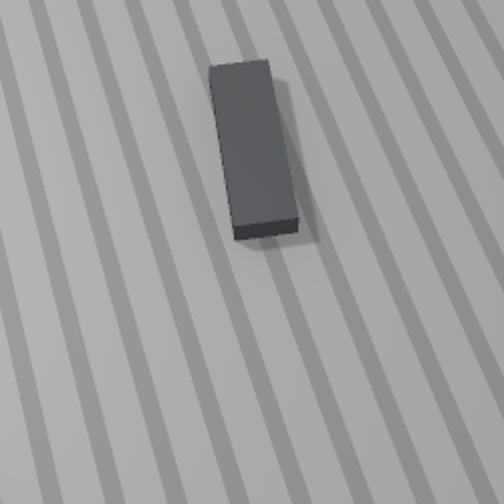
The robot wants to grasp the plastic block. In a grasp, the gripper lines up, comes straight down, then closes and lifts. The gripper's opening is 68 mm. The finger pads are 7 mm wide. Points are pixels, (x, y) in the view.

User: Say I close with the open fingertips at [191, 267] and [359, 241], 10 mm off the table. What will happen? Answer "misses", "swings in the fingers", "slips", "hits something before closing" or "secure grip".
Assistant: misses
